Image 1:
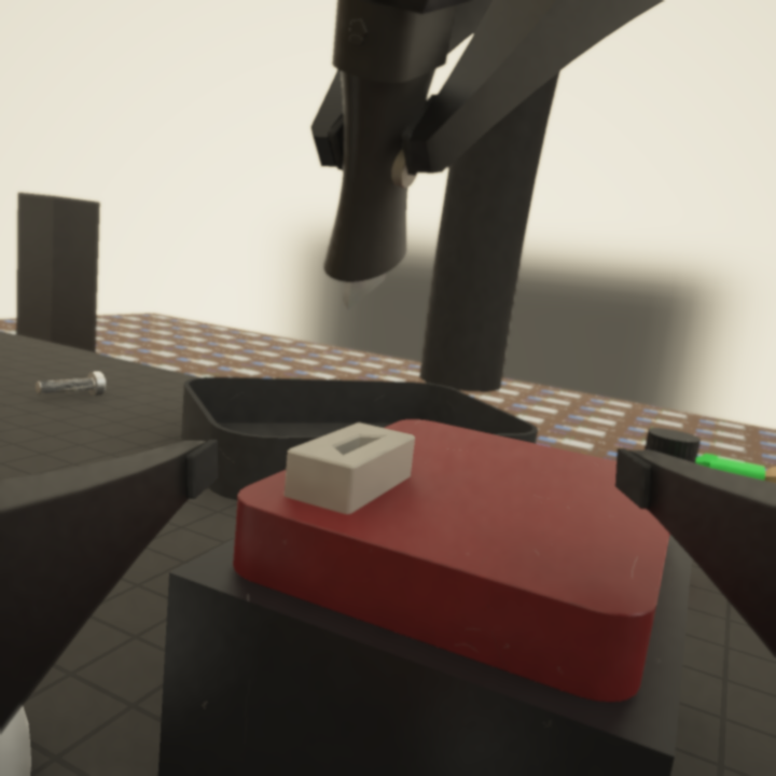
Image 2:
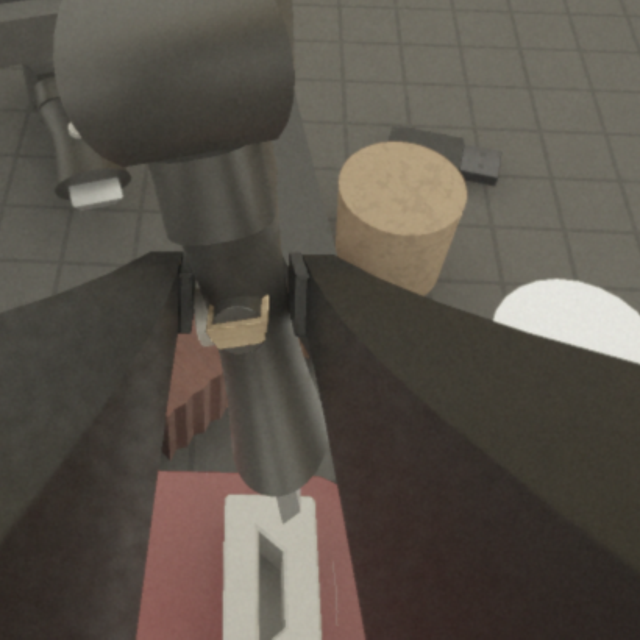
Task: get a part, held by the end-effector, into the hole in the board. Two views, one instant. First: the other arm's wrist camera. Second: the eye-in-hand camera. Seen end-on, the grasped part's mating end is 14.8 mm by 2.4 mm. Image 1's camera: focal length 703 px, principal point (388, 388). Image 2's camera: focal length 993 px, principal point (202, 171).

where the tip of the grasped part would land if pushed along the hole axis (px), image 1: (346, 442)

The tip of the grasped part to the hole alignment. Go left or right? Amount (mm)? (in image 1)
right, 2.0 mm

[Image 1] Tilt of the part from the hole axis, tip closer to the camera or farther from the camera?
farther

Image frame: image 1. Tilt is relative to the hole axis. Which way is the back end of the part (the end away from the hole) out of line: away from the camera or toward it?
Toward it
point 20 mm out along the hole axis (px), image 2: (277, 532)
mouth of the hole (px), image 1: (356, 441)
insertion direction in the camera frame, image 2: [0.01, 0.69, 0.73]

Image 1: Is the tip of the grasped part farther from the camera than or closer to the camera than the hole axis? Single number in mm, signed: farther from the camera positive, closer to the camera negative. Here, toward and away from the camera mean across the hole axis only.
-1.0

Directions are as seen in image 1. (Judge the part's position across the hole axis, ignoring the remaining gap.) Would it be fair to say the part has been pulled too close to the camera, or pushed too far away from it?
pulled
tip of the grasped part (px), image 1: (361, 293)
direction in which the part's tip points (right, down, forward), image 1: [-0.13, 0.77, 0.62]

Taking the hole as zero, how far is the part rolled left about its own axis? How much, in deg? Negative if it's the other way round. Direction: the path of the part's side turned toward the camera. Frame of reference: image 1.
0

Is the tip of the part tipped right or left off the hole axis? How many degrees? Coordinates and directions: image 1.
left, 1°

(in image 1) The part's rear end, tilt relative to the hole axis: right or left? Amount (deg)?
right, 1°
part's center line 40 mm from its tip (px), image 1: (388, 82)
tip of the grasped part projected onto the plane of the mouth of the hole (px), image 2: (280, 575)
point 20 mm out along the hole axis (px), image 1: (366, 347)
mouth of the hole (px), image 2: (271, 587)
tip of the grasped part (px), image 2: (291, 486)
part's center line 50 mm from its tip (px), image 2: (211, 145)

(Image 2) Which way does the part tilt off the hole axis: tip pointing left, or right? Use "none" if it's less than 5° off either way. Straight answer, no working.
right

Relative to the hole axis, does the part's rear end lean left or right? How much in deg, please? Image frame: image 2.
left, 16°

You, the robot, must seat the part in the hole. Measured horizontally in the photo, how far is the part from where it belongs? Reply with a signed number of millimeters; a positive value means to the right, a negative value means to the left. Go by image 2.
+1.1 mm

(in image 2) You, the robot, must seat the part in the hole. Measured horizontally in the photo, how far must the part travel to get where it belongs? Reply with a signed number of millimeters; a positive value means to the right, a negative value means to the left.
-1.1 mm
